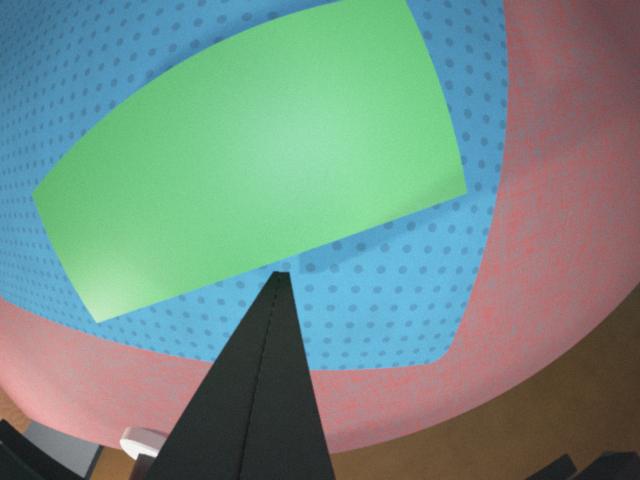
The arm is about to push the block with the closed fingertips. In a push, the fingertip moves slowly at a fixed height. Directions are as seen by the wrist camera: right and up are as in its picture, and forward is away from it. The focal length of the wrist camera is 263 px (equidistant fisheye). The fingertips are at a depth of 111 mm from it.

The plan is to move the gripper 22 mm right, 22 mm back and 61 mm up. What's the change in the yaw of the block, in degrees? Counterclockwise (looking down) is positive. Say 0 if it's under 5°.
27

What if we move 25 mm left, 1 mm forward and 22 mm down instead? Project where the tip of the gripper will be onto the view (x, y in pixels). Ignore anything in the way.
[230, 326]
